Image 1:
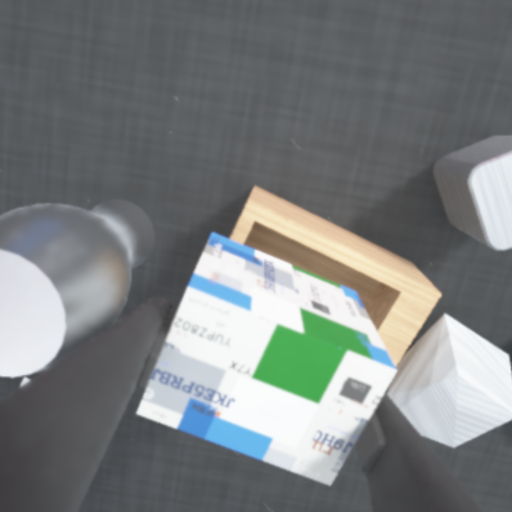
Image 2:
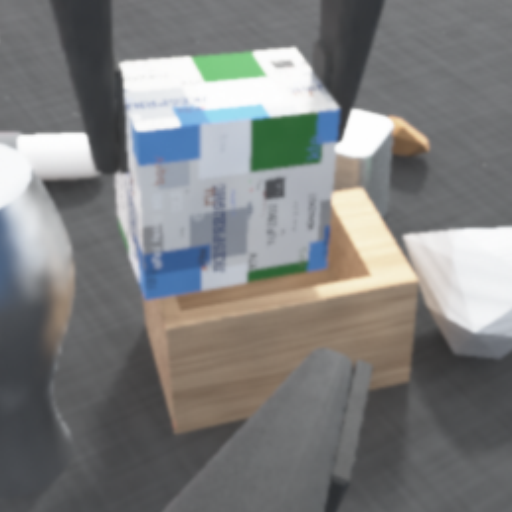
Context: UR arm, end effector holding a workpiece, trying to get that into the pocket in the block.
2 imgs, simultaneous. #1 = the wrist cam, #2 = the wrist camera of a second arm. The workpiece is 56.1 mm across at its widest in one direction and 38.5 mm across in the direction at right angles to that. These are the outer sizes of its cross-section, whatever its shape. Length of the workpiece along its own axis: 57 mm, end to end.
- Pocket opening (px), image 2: (261,252)
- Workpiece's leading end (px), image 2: (221,247)
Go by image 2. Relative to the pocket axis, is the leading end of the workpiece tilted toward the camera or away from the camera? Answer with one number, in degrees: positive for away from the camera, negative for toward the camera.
0
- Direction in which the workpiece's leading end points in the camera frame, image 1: [0.03, -0.29, 0.96]
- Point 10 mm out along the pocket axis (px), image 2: (261,227)
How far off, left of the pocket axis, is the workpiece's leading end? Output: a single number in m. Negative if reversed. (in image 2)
+0.012
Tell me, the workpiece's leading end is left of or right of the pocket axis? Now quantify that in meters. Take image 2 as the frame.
Left, 0.012 m
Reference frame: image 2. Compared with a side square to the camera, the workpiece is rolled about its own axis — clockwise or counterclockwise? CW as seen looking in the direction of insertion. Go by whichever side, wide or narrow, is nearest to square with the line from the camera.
Counterclockwise
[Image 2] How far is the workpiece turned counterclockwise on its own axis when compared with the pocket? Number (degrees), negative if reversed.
+3
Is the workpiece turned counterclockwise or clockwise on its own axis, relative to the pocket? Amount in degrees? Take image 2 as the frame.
Counterclockwise, 3 degrees
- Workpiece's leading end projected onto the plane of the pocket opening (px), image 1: (264,300)
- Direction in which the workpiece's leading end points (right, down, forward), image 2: [-0.12, 0.80, 0.58]
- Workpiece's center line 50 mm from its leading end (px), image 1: (263,378)
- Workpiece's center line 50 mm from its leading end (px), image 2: (222,107)
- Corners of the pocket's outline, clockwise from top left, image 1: (254,220), (401,291), (345,384), (206,319)
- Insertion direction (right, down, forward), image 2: [-0.08, 0.80, 0.59]
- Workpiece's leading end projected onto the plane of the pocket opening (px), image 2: (222,267)
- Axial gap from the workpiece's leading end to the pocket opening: 0.008 m
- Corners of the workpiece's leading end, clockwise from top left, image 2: (118,226), (287,201), (326,268), (145,300)
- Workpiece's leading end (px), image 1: (263,307)
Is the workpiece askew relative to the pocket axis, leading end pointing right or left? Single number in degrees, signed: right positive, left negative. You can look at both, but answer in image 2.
-2
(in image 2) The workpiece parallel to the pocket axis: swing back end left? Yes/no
Yes
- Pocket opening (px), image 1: (302,305)
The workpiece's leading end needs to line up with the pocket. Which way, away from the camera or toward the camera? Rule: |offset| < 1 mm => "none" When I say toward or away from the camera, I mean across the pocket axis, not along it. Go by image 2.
Away
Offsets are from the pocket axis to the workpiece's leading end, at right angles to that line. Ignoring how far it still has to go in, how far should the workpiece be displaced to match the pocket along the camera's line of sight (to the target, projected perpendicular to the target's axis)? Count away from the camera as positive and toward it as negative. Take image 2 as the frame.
+7 mm
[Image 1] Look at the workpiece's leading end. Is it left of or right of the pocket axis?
Left
